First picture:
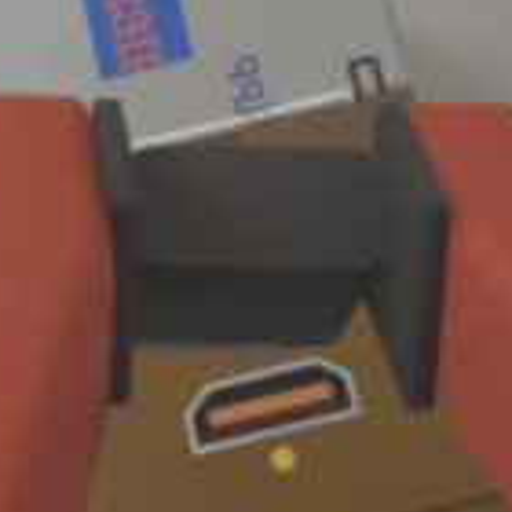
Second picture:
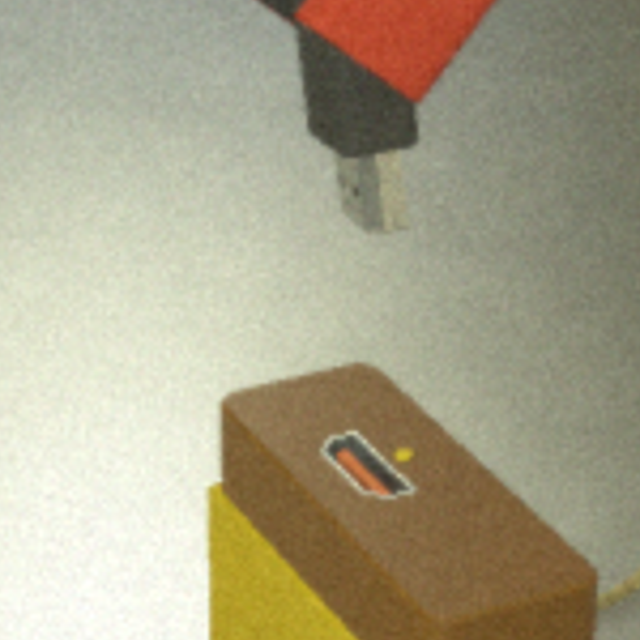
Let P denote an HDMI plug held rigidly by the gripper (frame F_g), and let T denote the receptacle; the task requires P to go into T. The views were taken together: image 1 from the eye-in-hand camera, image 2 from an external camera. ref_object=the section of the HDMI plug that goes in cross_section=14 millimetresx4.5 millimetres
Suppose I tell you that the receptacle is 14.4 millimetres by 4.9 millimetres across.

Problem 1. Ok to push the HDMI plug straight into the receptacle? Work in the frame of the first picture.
Not yet. Swing the HDMI plug's upper end 13.9° to the left and 3.4° toward the bottom of the picture, pivoting on its leading end. Turn it 11.8° anticlockwise, as seen from its upper end. Move the HDMI plug 1.4 mm to the right and 0.6 mm toward the top of the picture. Then guide it straight in.
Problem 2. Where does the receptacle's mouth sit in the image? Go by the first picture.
(269, 402)
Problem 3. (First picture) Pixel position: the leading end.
(209, 326)
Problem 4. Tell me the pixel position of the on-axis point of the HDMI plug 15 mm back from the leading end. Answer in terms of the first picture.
(233, 264)
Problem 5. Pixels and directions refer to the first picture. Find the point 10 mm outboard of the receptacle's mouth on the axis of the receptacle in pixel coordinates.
(257, 378)
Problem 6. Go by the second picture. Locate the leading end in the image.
(372, 220)
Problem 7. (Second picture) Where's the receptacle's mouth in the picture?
(363, 466)
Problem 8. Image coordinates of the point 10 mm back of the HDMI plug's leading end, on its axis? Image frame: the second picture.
(362, 131)
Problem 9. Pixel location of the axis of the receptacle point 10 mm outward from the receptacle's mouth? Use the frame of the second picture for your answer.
(363, 389)
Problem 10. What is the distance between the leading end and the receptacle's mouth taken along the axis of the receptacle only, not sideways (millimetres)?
31.7 mm
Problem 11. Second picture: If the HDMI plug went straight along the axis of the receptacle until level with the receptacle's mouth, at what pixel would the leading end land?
(371, 471)
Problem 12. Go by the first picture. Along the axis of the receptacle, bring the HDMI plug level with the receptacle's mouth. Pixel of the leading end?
(254, 409)
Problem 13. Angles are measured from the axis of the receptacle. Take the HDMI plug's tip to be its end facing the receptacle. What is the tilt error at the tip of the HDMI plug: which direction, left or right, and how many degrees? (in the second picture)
Right, 6.9°
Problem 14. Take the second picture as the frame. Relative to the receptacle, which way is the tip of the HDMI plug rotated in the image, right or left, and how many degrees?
Right, 6.9 degrees
